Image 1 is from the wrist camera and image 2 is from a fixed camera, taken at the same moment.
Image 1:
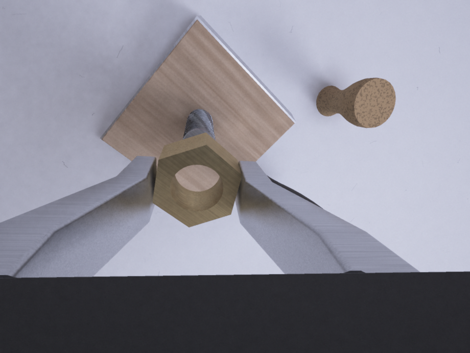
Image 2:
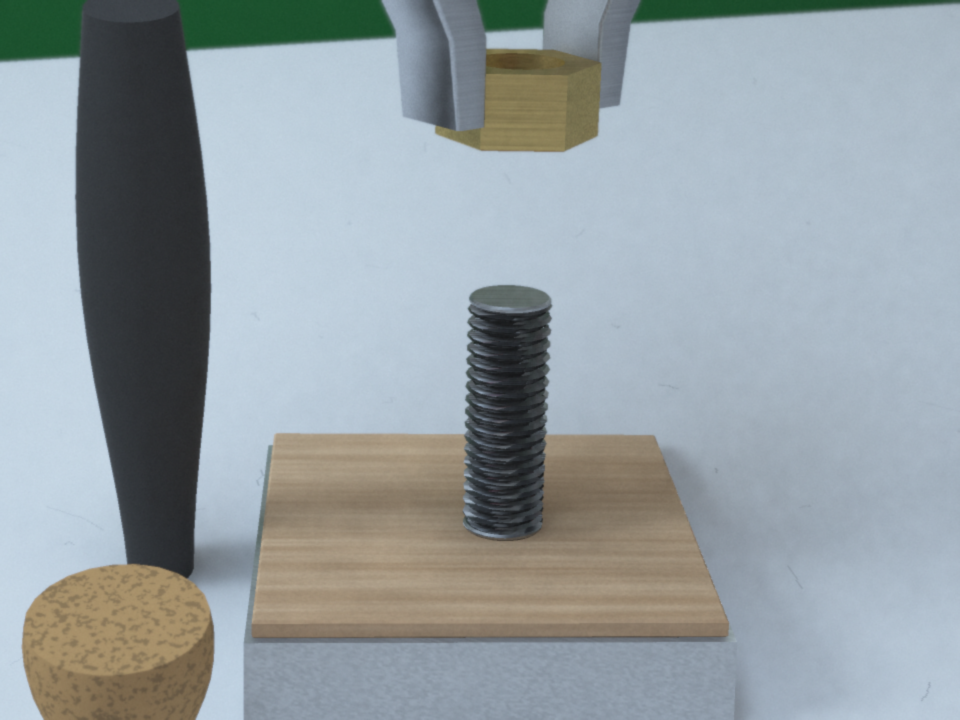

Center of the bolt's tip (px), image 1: [199, 145]
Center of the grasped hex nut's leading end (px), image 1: [197, 171]
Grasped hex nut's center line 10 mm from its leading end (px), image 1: [197, 183]
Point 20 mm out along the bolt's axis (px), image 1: [198, 161]
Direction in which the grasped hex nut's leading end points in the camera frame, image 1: [-0.11, -0.42, 0.90]
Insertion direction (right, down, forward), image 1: [-0.11, -0.42, 0.90]
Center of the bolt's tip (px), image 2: [510, 296]
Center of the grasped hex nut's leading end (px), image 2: [516, 136]
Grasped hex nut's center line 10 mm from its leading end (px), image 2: [518, 81]
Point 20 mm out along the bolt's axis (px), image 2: [513, 191]
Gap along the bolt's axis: 30 mm
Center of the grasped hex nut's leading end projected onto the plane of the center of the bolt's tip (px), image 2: [511, 296]
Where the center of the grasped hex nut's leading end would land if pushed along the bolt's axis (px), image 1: [198, 144]
